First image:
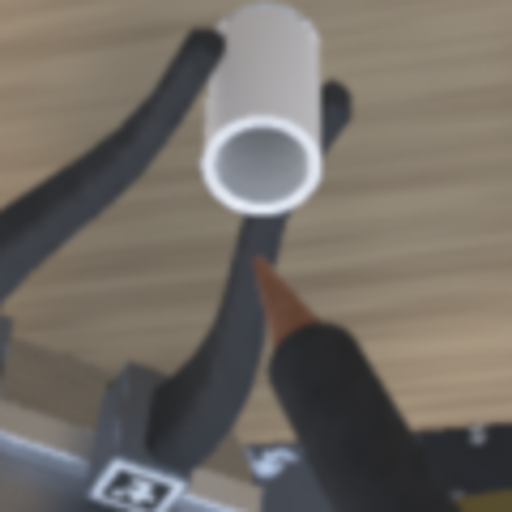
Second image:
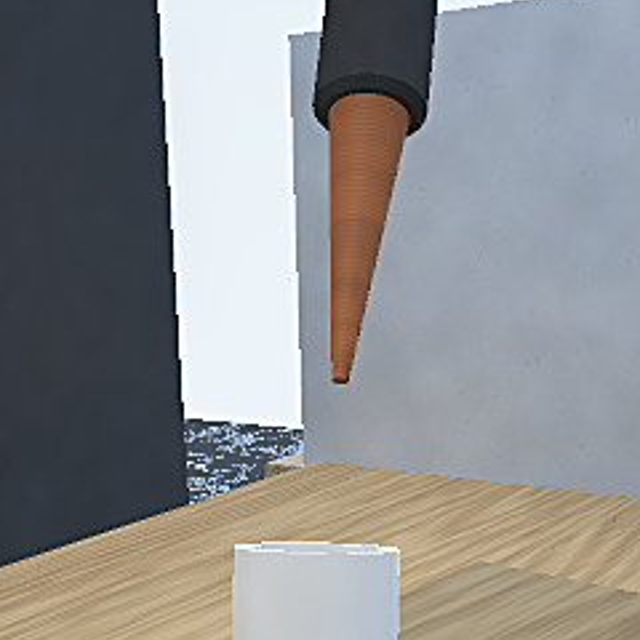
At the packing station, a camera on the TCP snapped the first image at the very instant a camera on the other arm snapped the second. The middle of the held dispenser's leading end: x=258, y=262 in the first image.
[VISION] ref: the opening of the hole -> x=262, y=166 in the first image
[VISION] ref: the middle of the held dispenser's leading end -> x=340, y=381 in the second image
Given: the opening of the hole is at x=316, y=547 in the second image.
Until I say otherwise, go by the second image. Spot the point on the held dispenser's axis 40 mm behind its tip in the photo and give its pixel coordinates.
x=377, y=42

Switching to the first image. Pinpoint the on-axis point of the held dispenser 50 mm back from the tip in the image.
x=355, y=439

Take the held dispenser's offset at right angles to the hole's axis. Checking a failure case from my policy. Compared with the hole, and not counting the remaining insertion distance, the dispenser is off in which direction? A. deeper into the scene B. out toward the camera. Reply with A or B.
A

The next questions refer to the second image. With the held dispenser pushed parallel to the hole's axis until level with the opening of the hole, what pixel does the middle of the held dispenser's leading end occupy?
x=336, y=550

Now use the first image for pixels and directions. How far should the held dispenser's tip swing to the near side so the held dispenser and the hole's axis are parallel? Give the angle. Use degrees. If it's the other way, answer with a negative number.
+13

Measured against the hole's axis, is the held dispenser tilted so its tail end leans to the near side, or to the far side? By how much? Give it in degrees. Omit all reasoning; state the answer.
near side, 13 deg

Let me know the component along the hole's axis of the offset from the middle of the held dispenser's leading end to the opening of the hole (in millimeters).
17.2 mm

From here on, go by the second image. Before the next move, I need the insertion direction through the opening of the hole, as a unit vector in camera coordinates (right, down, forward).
[-0.02, 1.00, 0.06]

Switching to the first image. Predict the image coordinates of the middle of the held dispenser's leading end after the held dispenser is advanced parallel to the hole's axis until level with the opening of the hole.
x=260, y=190

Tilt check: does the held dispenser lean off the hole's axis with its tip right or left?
left

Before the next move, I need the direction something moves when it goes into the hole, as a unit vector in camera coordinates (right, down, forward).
[-0.12, -0.64, 0.76]

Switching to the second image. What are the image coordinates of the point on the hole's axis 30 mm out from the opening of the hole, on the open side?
x=322, y=259

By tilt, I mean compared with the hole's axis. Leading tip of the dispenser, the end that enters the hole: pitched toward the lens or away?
Toward the lens

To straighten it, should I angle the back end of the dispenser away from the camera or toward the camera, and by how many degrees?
Toward the camera, 18 degrees
